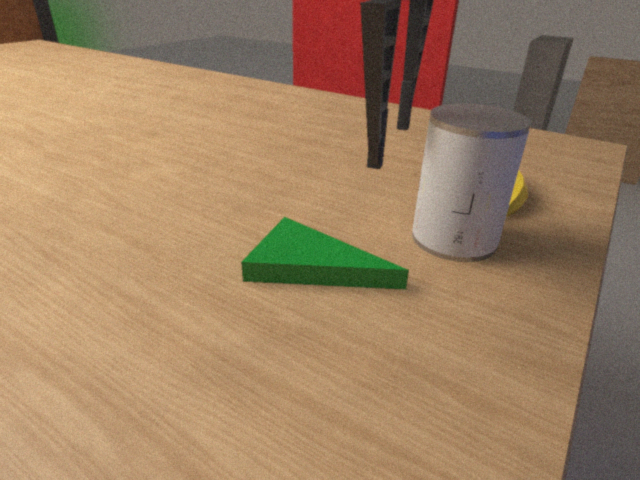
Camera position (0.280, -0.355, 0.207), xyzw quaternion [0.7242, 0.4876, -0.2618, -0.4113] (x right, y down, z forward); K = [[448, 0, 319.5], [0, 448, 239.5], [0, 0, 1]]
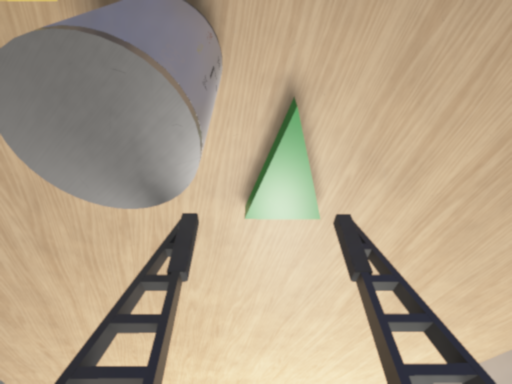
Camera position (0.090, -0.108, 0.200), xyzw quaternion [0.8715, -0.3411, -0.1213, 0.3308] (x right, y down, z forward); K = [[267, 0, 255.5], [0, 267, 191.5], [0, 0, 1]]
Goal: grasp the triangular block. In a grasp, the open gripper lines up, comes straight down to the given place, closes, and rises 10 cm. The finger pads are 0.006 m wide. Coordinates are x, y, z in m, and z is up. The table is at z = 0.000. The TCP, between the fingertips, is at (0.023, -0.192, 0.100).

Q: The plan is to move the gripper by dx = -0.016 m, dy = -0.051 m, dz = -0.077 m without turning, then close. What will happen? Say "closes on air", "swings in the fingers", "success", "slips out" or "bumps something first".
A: closes on air
